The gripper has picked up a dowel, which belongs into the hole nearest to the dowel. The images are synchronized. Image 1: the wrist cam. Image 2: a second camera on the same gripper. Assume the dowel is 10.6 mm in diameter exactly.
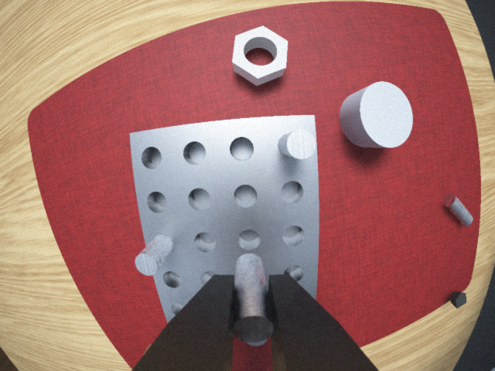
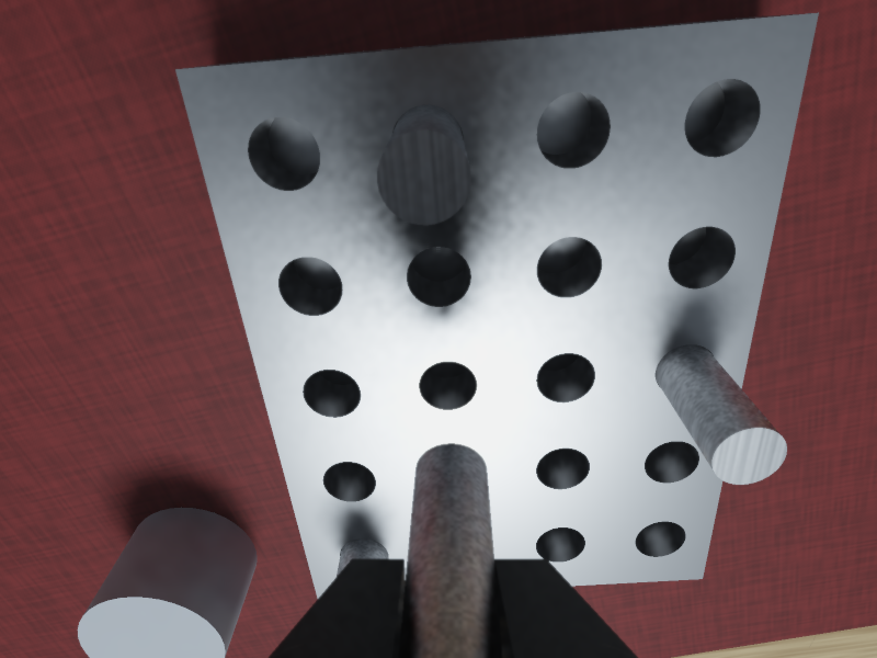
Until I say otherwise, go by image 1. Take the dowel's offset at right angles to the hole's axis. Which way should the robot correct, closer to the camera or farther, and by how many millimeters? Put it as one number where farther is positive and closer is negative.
-1 mm
